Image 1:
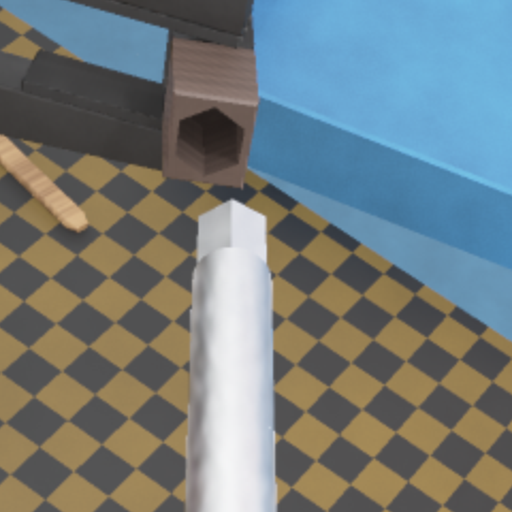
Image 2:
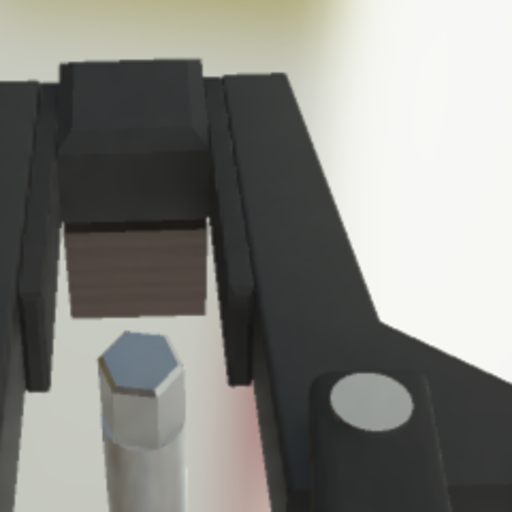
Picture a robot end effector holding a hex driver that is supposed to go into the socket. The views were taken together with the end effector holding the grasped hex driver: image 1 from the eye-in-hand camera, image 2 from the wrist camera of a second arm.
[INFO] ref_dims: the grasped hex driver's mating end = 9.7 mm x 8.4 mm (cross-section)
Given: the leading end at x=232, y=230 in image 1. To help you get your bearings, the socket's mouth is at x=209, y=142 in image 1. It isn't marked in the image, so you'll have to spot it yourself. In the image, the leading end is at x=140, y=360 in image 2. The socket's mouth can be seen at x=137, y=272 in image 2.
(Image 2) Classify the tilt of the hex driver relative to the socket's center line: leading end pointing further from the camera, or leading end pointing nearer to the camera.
further
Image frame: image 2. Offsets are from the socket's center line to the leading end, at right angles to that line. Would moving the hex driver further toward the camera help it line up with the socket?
Yes
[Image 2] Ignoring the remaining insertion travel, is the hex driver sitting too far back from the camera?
Yes.
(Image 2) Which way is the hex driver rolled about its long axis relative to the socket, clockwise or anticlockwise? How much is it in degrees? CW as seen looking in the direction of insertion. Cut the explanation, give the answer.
10 degrees anticlockwise
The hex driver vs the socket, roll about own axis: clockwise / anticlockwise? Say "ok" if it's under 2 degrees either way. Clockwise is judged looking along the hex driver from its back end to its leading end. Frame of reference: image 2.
anticlockwise
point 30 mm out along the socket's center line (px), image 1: x=215, y=289
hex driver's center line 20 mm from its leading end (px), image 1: x=231, y=335
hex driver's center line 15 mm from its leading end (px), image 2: x=144, y=439
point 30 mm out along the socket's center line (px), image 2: x=143, y=438
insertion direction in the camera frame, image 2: [-0.03, -0.75, -0.66]
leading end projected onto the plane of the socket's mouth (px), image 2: x=136, y=252
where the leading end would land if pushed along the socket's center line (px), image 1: x=227, y=145
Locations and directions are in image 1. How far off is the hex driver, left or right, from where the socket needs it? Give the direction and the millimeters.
2 mm right
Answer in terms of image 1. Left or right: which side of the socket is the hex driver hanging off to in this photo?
right
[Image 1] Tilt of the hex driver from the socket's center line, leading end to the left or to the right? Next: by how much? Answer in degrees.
2 degrees right
